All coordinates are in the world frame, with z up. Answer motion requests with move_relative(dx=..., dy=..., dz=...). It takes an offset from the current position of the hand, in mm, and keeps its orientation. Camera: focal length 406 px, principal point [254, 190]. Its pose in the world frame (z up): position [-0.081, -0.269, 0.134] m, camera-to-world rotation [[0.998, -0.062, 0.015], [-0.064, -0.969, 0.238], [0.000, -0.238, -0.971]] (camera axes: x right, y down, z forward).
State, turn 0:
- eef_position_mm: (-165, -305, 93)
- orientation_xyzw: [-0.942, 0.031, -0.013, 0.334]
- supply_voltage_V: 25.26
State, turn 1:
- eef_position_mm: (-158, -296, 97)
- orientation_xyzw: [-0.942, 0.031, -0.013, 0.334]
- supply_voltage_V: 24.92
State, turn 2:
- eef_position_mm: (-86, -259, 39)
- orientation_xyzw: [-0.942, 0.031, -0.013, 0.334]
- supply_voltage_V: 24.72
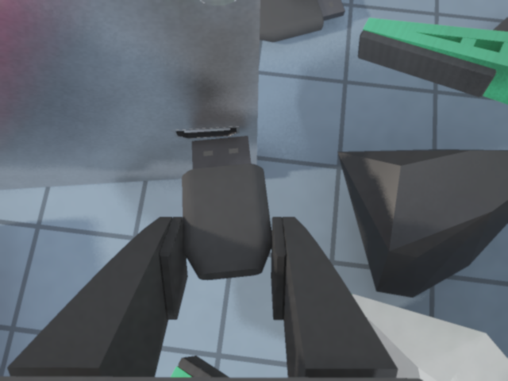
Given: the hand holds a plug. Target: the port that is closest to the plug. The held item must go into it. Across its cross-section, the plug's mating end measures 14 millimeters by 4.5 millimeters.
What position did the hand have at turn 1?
(-158, -296, 97)
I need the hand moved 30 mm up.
move_relative(dx=0, dy=0, dz=30)
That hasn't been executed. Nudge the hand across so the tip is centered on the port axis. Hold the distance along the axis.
move_relative(dx=-3, dy=0, dz=2)
